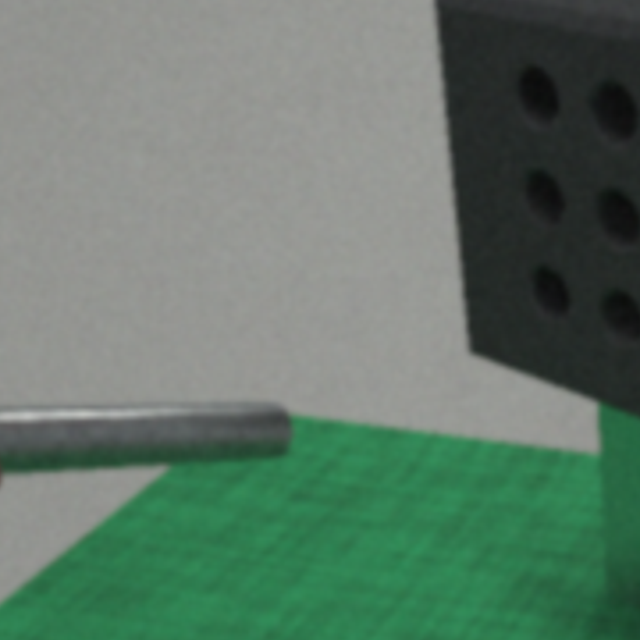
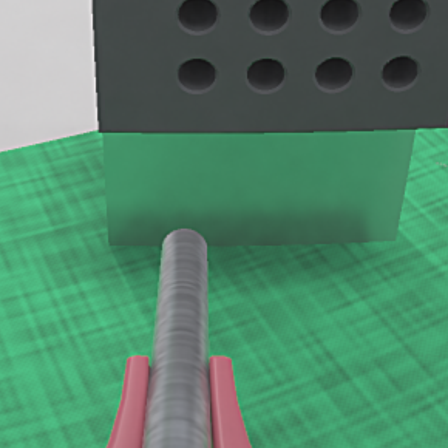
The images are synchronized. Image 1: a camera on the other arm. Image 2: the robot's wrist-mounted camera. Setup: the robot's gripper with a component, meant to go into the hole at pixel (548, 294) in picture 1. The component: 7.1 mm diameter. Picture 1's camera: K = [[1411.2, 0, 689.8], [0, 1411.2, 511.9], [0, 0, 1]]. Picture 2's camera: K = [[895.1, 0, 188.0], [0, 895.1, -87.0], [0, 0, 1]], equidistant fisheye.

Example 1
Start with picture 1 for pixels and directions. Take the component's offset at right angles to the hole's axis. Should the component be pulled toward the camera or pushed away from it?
pulled
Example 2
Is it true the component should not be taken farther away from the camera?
Yes
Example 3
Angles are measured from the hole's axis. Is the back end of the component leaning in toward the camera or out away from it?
toward
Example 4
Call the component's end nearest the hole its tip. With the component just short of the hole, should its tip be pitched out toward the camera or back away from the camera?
Out toward the camera
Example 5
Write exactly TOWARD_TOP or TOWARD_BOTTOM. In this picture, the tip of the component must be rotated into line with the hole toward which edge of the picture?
TOWARD_TOP
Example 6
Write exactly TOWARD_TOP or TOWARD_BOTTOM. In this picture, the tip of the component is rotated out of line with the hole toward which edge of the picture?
TOWARD_BOTTOM
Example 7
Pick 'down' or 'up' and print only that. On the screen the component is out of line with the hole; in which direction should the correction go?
up
